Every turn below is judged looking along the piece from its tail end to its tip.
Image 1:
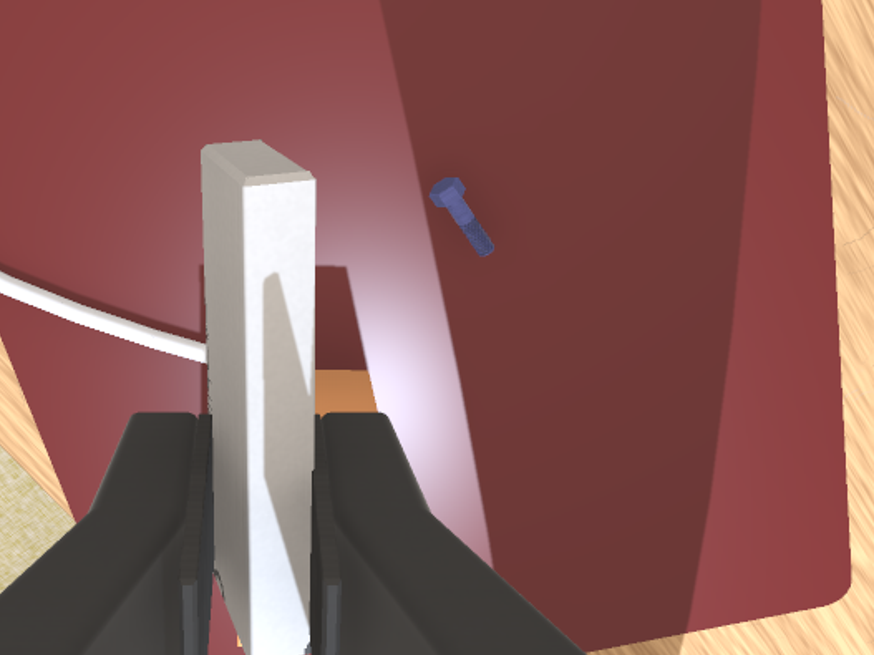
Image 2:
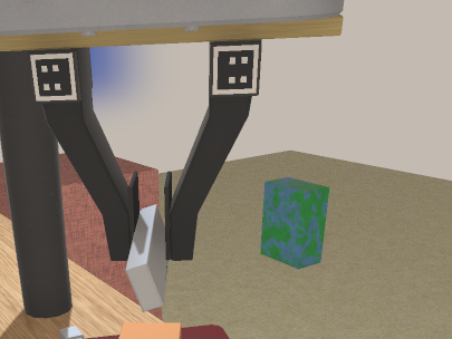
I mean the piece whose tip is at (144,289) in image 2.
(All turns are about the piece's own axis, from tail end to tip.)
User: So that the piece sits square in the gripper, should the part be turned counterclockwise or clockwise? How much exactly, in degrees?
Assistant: 18° counterclockwise
